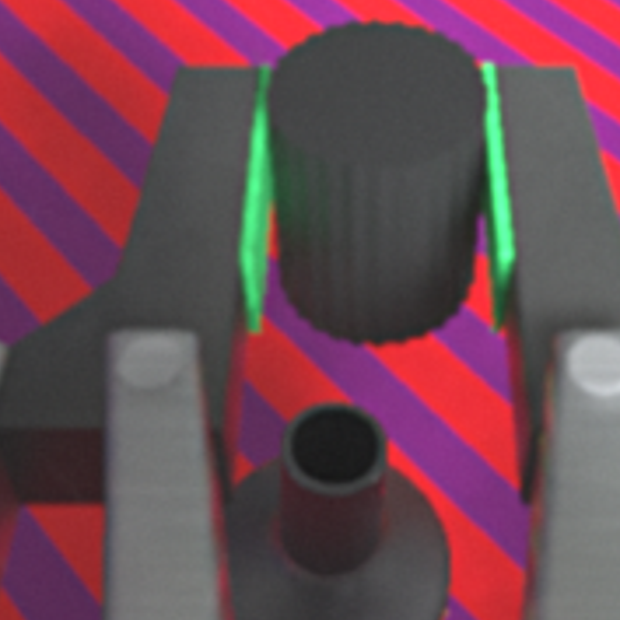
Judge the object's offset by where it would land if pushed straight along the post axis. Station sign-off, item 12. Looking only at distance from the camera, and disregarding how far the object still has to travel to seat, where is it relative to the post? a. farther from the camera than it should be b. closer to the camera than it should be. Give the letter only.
b
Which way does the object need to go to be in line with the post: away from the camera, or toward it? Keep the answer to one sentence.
It needs to go away from the camera.
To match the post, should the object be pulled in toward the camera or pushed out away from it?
Pushed out
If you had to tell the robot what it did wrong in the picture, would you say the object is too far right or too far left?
I'd say it's too far right.
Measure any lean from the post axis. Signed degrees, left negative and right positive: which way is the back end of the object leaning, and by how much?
-4°
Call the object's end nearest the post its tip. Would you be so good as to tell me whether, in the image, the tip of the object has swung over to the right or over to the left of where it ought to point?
It has swung 4° over to the right.
